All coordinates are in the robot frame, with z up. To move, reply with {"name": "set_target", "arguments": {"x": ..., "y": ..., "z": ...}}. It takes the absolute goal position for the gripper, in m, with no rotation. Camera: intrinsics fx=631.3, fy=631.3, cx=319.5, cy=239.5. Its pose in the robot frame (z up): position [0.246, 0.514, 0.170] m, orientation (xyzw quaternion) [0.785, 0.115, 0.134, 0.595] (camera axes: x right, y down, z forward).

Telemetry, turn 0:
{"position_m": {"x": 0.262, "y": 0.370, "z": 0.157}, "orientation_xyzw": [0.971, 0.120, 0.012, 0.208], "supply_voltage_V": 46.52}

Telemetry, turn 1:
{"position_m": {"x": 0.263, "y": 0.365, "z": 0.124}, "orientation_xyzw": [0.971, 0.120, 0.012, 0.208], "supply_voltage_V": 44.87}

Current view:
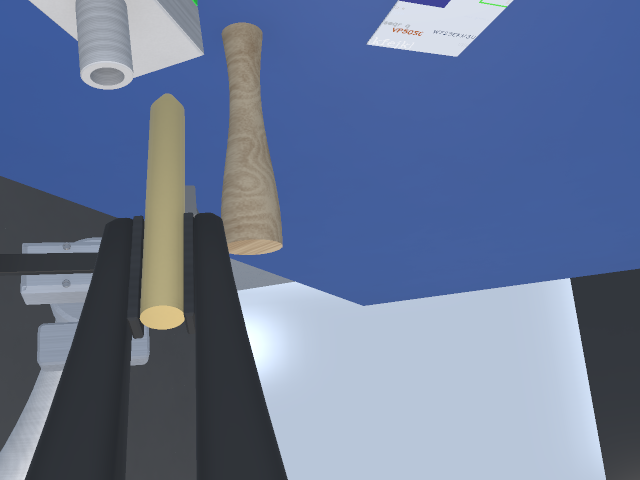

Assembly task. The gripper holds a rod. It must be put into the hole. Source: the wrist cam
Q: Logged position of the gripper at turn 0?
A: {"x": 0.262, "y": 0.370, "z": 0.157}
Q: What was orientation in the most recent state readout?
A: [0.971, 0.120, 0.012, 0.208]
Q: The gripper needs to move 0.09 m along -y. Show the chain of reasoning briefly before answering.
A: Now at {"x": 0.263, "y": 0.365, "z": 0.124}
Move by {"x": 0.000, "y": -0.090, "z": 0.000}
x: 0.263 + 0.000 = 0.263
y: 0.365 - 0.090 = 0.275
z: 0.124 + 0.000 = 0.124
Final answer: {"name": "set_target", "arguments": {"x": 0.263, "y": 0.275, "z": 0.124}}
